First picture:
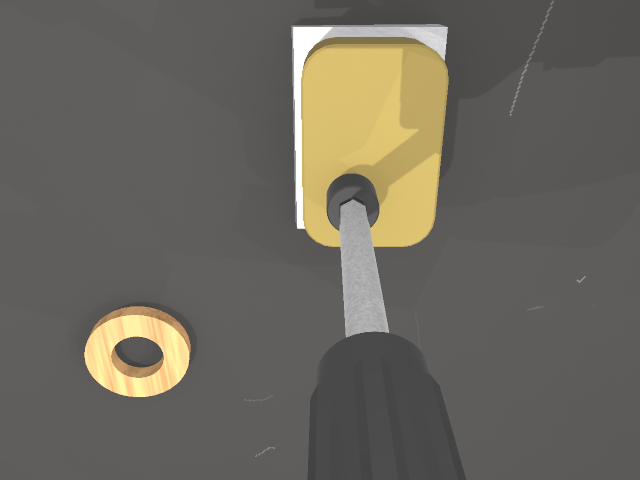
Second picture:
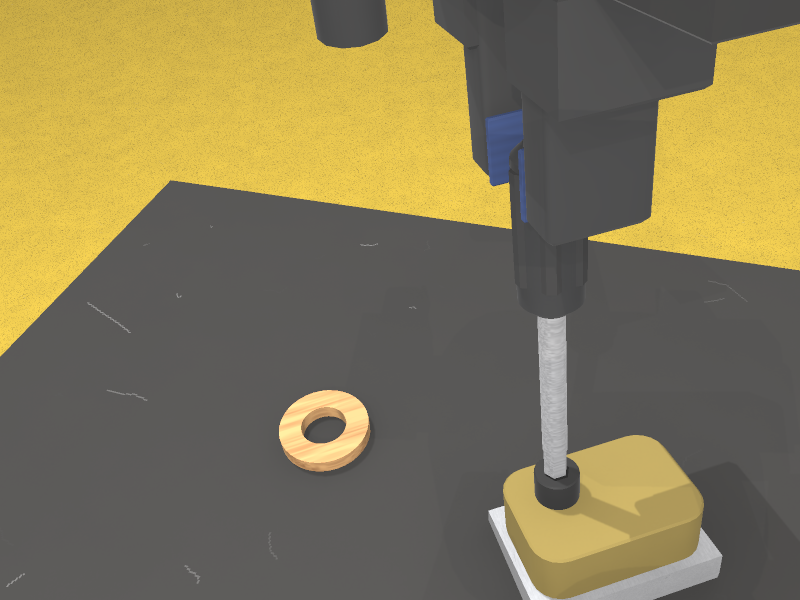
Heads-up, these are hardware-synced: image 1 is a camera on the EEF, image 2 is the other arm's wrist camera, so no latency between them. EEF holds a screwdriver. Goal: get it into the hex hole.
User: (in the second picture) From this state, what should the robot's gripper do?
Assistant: It's lined up and straight, so push it straight in.
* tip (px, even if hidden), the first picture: (352, 212)
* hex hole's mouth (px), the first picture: (353, 210)
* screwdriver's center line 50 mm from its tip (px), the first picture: (365, 321)
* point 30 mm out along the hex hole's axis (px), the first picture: (360, 265)
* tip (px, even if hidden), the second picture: (555, 470)
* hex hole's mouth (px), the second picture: (556, 470)
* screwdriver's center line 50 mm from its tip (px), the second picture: (552, 342)
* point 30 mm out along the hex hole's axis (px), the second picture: (555, 398)
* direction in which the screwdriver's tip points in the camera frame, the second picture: [0.13, 0.81, 0.57]
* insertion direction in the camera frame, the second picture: [0.13, 0.81, 0.58]
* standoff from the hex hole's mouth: 0.2 mm
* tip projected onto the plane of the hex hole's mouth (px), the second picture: (555, 470)
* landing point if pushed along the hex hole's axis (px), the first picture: (352, 211)
